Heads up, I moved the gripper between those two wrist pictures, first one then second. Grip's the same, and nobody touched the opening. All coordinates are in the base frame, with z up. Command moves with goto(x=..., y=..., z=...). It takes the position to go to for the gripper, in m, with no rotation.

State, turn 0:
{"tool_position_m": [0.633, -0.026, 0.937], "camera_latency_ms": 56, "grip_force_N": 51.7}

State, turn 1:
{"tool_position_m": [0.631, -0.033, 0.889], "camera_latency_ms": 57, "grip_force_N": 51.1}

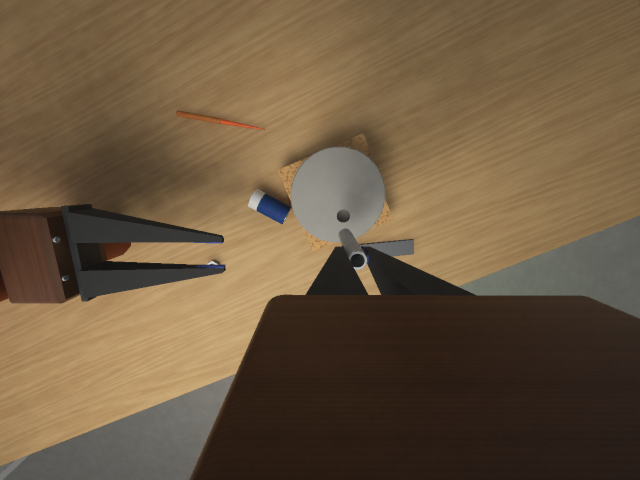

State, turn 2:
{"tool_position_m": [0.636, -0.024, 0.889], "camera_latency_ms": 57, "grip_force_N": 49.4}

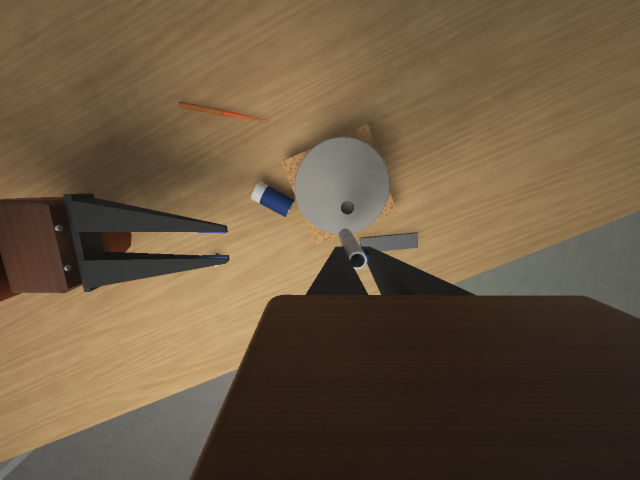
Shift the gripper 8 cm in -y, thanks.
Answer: goto(x=0.636, y=-0.104, z=0.889)
